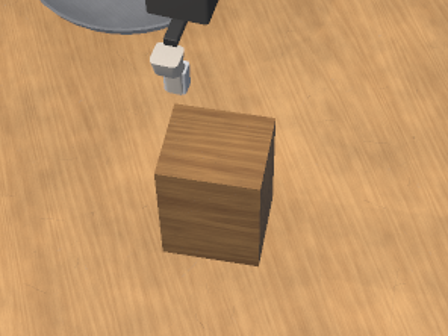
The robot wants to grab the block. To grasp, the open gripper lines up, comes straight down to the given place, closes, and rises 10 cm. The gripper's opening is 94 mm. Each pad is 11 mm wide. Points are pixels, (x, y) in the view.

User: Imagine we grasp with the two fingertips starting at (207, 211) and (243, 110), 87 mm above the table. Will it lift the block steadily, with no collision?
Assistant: Yes.
